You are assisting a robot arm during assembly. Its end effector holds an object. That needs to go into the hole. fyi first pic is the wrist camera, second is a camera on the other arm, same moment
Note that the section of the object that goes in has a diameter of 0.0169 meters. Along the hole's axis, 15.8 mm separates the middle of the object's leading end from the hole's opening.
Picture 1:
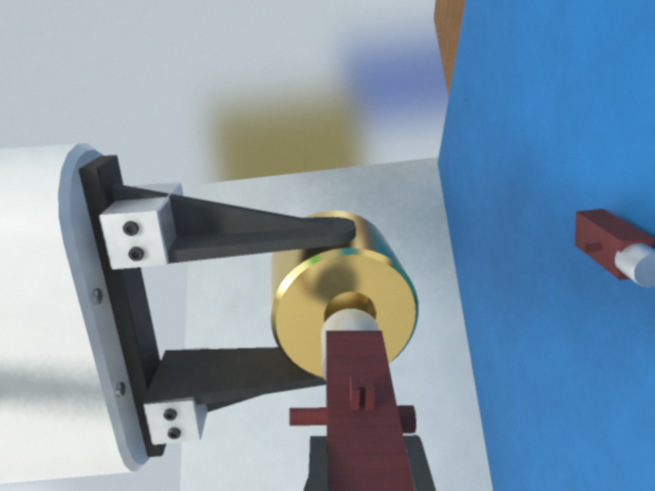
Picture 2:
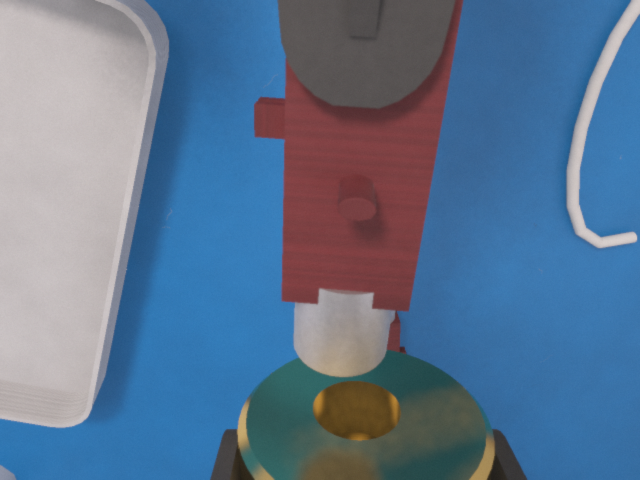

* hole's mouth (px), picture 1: x=350, y=315
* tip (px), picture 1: x=350, y=332
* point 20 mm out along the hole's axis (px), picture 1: x=360, y=349
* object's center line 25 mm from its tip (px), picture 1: x=355, y=389
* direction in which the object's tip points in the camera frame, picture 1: [-0.01, -0.42, 0.91]
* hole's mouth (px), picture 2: x=356, y=408
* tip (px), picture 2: x=339, y=346
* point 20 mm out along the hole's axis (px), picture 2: x=359, y=319
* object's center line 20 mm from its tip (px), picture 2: x=348, y=249
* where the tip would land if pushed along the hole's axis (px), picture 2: x=338, y=416
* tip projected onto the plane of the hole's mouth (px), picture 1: x=342, y=306

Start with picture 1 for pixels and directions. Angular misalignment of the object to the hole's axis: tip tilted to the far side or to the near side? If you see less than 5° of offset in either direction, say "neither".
neither

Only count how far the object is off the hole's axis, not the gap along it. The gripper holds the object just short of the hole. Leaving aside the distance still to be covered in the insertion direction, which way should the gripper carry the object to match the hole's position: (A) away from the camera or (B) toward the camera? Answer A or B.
A

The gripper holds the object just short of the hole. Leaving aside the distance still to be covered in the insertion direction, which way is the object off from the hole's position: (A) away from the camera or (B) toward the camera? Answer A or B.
B

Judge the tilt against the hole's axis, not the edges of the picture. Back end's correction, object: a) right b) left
a

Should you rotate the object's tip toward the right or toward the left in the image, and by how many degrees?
Toward the left, 6.5°

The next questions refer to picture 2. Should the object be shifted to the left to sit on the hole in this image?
No

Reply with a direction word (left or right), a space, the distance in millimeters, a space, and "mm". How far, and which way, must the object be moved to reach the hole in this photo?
right 3.5 mm
